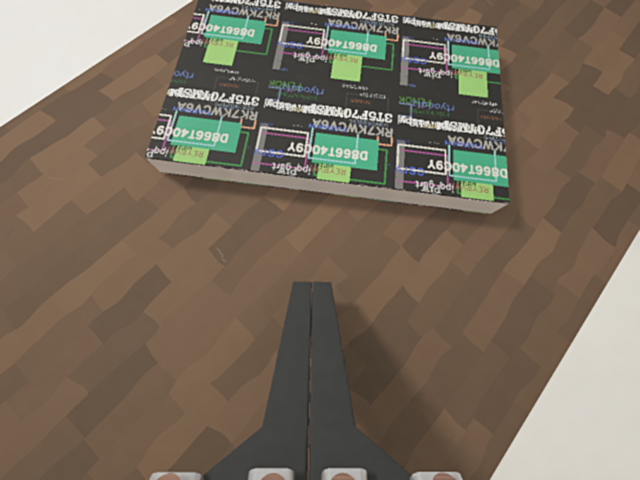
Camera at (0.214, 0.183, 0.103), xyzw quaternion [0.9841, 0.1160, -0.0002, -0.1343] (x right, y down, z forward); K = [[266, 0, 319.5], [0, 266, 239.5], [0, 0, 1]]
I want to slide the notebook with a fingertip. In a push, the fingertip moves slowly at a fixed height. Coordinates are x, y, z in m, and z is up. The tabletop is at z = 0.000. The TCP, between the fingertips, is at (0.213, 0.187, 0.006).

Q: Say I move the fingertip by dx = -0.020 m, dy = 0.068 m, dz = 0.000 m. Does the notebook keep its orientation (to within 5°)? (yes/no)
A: no

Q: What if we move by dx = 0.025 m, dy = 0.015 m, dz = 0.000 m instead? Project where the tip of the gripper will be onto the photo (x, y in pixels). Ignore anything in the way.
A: (388, 275)
